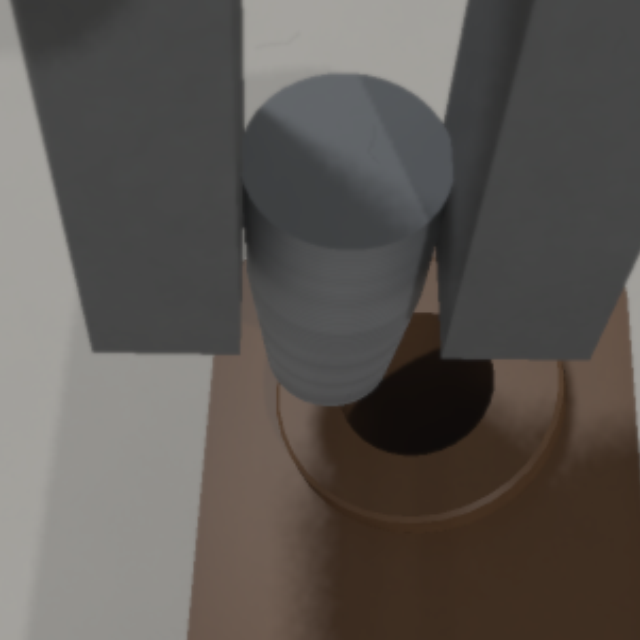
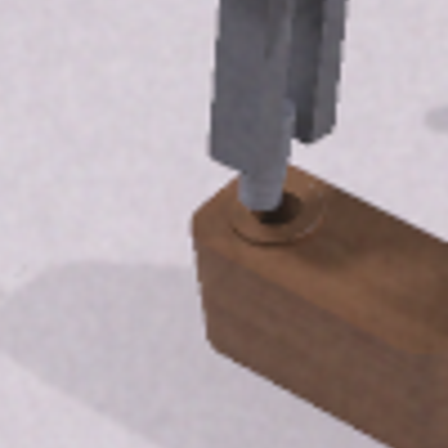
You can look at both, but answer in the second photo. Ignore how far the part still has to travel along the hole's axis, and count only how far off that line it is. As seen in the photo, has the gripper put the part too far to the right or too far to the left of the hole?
It has put it too far to the left.

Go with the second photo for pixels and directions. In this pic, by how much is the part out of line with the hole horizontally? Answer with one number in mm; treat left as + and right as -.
+4.0 mm

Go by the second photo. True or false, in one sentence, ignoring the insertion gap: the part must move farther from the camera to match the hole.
True, it must move farther from the camera.

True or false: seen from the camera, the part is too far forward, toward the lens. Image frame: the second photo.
True

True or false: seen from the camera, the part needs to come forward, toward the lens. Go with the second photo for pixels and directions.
False

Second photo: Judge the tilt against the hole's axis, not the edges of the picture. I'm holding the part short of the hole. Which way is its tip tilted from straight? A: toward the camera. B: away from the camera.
A

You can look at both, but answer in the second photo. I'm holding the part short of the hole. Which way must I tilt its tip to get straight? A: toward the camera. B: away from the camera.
B

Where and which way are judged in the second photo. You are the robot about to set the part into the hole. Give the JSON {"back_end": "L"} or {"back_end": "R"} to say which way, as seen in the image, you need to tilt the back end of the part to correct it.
{"back_end": "L"}
